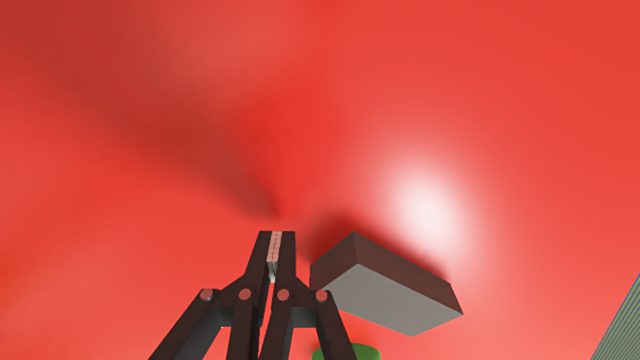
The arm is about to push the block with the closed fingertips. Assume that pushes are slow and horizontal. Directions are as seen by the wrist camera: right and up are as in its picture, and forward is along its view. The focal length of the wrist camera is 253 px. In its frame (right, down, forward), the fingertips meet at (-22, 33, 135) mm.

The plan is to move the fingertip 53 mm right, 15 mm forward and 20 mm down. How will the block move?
It slides, and turns clockwise by about 15° (seen from above).
